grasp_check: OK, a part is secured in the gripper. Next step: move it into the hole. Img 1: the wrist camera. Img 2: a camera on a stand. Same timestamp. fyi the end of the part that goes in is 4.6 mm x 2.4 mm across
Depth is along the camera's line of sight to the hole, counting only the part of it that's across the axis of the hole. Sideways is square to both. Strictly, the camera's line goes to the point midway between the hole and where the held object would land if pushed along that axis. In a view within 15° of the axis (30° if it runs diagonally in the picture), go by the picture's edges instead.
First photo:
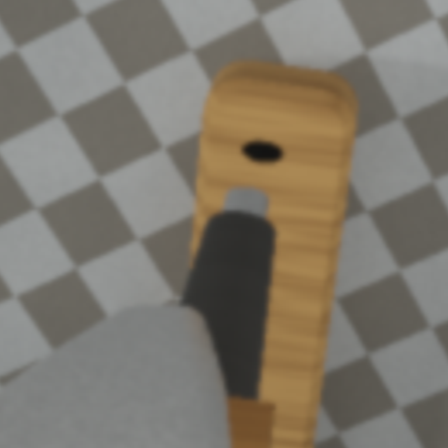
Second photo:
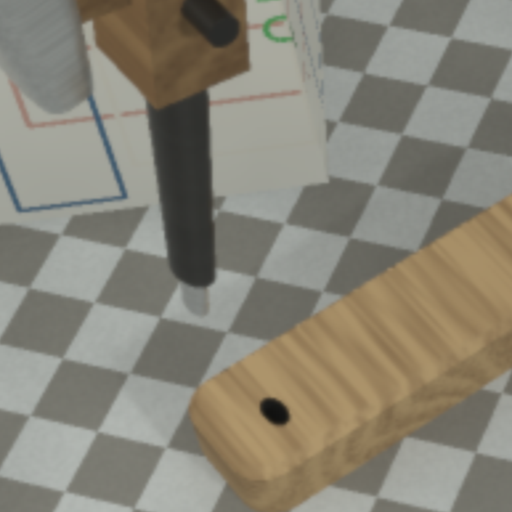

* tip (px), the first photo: [248, 196]
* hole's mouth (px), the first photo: [262, 152]
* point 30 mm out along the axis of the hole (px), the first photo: [234, 261]
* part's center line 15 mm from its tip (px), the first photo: [229, 282]
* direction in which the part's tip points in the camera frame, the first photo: [0.02, -0.59, 0.81]
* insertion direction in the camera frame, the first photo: [0.00, -0.45, 0.89]
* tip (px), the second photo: [195, 304]
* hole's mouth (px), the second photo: [274, 411]
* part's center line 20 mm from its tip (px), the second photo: [184, 178]
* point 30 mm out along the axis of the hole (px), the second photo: [226, 257]
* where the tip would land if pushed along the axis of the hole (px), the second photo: [238, 431]
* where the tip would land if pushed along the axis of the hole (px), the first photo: [270, 112]
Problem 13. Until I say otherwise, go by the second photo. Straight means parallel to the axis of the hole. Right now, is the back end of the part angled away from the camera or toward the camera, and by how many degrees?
Away from the camera, 3 degrees
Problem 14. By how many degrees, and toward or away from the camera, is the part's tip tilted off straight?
3 degrees, toward the camera.
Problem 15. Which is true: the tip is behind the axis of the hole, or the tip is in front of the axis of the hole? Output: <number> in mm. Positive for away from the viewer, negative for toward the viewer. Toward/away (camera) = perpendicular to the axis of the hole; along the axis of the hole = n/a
-1.2
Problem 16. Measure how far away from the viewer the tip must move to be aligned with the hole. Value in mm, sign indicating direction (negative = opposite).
+1.2
